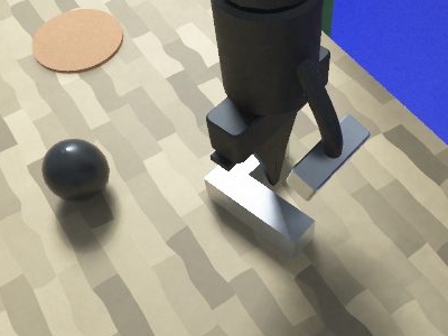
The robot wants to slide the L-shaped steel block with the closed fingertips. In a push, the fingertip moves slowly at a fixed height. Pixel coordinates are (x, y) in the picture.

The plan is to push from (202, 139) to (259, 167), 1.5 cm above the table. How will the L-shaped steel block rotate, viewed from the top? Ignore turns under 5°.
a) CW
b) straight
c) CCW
a
